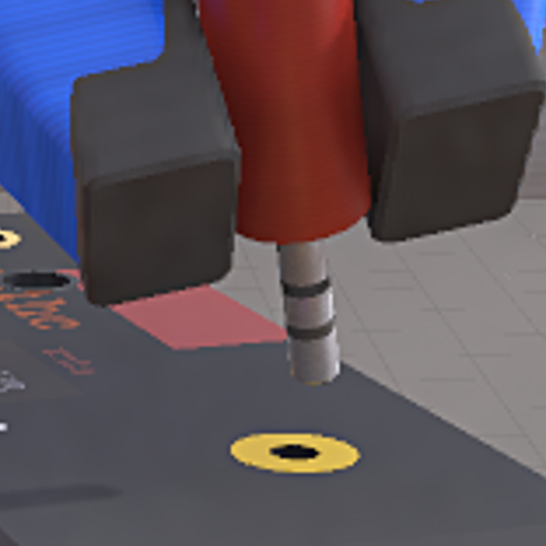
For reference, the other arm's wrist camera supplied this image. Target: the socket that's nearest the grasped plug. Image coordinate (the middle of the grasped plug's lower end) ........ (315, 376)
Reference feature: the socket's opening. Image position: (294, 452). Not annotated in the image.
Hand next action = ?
Swing the grasped plug's top 8.1° to the right and 16.4° away from the viewer, pivoting on its leading end. Move the grasped plug 0.0013 m to the left and 0.0047 m away from the viewer. Then guide it straight in.
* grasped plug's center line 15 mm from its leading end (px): (296, 195)
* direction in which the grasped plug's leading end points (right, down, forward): [0.16, 0.82, 0.56]
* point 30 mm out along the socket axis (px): (316, 56)
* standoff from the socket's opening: 0.0074 m
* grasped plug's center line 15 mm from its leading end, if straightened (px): (327, 174)
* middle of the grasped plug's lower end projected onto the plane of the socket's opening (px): (310, 472)
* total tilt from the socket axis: 18.3°
